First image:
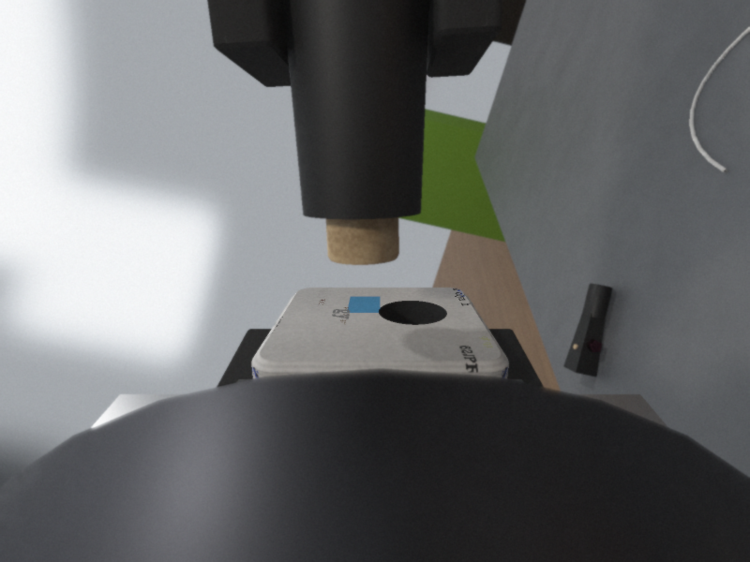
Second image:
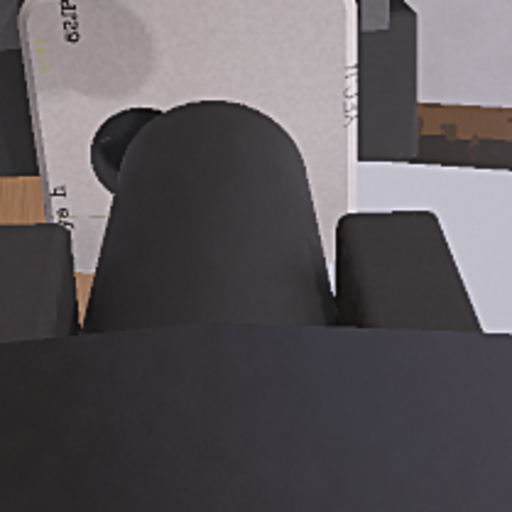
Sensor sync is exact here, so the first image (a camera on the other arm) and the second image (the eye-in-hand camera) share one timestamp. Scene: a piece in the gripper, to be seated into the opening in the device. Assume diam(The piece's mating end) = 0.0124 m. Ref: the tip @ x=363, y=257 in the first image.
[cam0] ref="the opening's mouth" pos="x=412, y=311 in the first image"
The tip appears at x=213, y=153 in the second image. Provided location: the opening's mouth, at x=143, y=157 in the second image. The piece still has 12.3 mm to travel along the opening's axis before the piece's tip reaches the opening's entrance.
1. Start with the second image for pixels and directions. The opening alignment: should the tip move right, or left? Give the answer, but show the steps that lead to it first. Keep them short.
Tip at x=213, y=153, opening at x=143, y=157
Gap along the axis ≈ 12.3 mm
Pushed straight in, it lands at x=215, y=110
Its miss has a component of 65.3 px right
Scale that way ≈ 8.11 px/mm
Offset = 65.3 / 8.11 = 8.1 mm
=> Left
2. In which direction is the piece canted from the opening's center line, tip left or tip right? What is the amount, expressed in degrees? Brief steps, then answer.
Tip at x=213, y=153
30 mm back along its center line: x=211, y=308
If it were straight, that would be at x=205, y=300
The difference has a component of 7.1 px right
At about 11.58 px/mm, that's 7.1 / 11.58 = 0.6 mm
Its rear end leans asin(0.6 / 30) = 1° that way, so its tip points left
=> 1° left
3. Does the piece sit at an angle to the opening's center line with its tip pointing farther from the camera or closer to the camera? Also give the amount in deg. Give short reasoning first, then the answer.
Tip at x=213, y=153
30 mm back along its center line: x=211, y=308
If it were straight, that would be at x=205, y=300
The difference has a component of 7.5 px farther from the camera
At about 9.79 px/mm, that's 7.5 / 9.79 = 0.8 mm
Its rear end leans asin(0.8 / 30) = 2° that way, so its tip points closer to the camera
=> 2° closer
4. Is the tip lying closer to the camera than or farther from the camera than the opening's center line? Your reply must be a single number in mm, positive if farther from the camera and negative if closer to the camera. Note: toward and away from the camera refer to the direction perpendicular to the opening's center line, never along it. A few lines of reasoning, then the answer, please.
The second image: tip at x=213, y=153, opening at x=143, y=157
The first image: tip at x=363, y=257, opening at x=412, y=311
Let g be the gap along the axis, d the offset away from the second image's camera, and s the offset to the right in the second image
s ≈ 8.1 mm
In the second image it looks -1.8 mm out along the axis: 0.43 g + 0.9 d - 0.06 s = -1.8
In the first image it looks 9.2 mm out along the axis: 0.94 g + 0.35 d + 0.04 s = 9.2
Solving: g = 12.1 mm, d = -7.3 mm
=> -7.3
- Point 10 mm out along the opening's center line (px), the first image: x=413, y=262
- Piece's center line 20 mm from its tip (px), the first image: x=360, y=135
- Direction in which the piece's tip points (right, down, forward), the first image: [0.02, 0.96, 0.28]
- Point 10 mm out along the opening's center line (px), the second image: x=136, y=193
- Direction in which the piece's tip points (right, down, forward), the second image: [0.03, -0.46, 0.89]
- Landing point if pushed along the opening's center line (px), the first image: x=364, y=322
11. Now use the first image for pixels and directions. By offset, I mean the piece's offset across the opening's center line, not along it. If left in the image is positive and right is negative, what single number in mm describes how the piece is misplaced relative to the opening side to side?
+9.2 mm
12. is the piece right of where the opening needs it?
no
